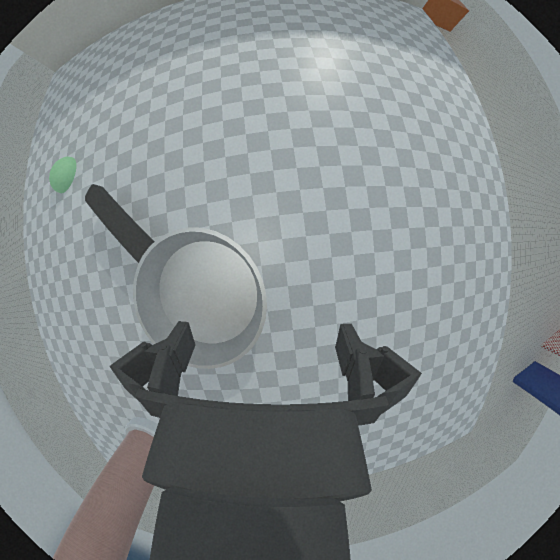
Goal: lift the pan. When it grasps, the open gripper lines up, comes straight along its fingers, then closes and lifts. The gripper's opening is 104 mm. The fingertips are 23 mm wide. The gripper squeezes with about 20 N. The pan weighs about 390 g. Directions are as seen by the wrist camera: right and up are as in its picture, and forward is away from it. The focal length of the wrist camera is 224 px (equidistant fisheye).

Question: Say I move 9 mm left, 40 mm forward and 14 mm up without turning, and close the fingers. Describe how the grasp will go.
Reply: It swings in the fingers, since they grip too far from its center of mass.

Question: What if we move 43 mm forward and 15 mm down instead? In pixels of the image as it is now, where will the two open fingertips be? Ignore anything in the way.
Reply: [210, 338] and [324, 340]

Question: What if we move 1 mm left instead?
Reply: [191, 333] and [336, 336]

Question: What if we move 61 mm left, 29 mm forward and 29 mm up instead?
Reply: [144, 291] and [254, 293]

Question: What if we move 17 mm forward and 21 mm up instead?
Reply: [199, 302] and [332, 303]

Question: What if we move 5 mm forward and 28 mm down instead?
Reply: [197, 367] and [333, 369]

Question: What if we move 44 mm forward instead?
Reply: [210, 322] and [325, 324]

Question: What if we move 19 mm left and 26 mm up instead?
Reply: [167, 298] and [311, 300]

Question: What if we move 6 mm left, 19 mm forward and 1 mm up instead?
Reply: [195, 326] and [324, 328]
